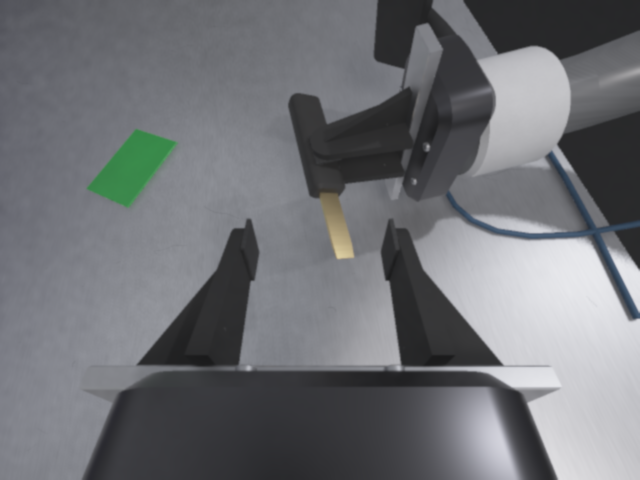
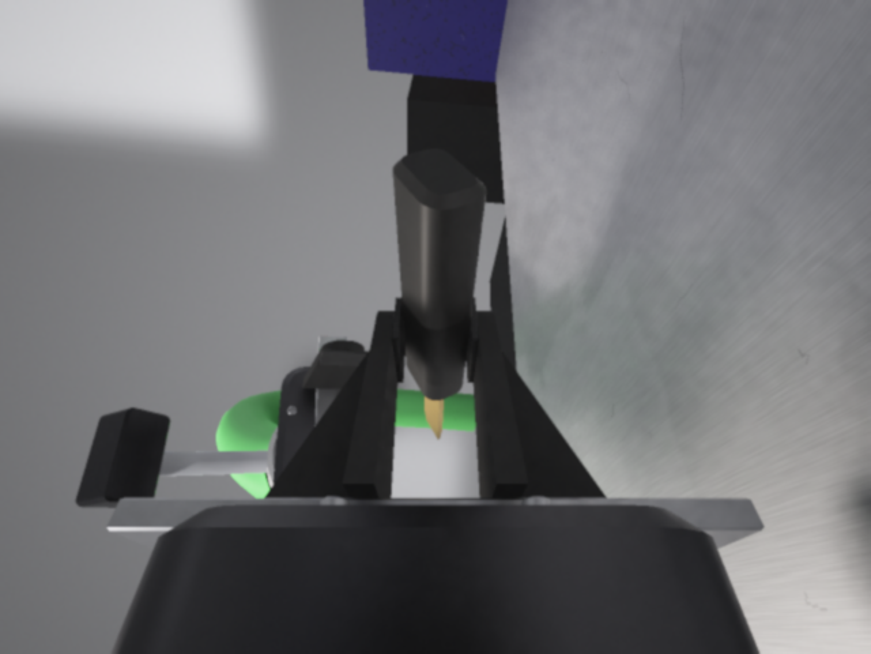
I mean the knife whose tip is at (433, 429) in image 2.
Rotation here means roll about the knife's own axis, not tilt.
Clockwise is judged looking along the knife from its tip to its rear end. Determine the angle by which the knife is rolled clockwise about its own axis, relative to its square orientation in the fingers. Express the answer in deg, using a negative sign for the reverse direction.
+28
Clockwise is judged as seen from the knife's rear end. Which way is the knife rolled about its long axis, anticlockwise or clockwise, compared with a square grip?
anticlockwise
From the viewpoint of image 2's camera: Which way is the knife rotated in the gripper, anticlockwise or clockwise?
anticlockwise
